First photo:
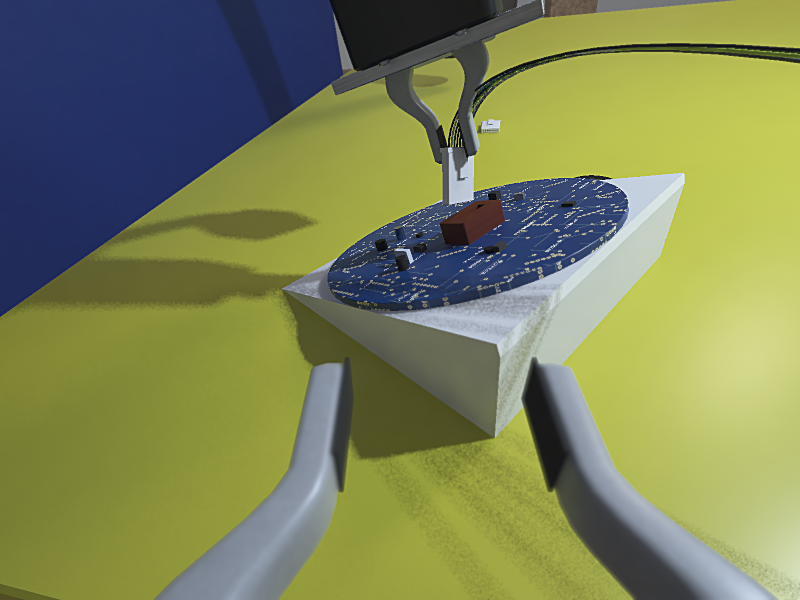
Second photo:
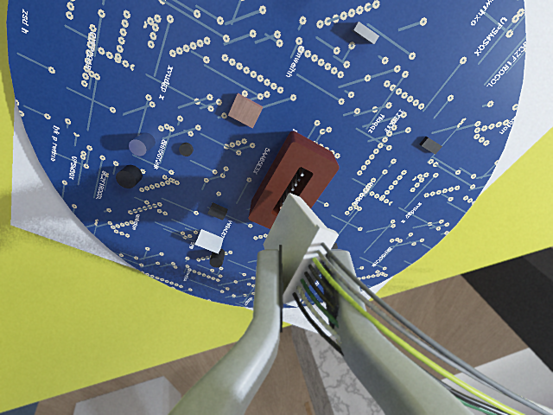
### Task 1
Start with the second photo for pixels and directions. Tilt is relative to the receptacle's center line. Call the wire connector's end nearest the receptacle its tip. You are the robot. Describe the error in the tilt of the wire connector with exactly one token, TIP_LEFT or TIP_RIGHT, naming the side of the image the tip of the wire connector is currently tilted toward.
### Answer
TIP_LEFT
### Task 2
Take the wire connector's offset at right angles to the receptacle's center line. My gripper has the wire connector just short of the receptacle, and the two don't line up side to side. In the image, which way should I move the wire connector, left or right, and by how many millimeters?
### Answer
Right, 3.5 mm
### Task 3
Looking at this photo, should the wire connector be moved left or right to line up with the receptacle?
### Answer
It should be moved right.
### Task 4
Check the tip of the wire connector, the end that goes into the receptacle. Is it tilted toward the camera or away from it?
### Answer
Away from it
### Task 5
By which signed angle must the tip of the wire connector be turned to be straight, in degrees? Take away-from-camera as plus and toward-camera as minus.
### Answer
-9°
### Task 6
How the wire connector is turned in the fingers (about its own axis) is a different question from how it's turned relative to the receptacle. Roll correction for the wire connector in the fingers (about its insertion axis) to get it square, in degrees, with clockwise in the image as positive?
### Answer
-26°
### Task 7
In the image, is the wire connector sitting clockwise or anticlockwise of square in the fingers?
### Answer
clockwise
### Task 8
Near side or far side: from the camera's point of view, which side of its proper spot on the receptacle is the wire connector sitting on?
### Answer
Far side
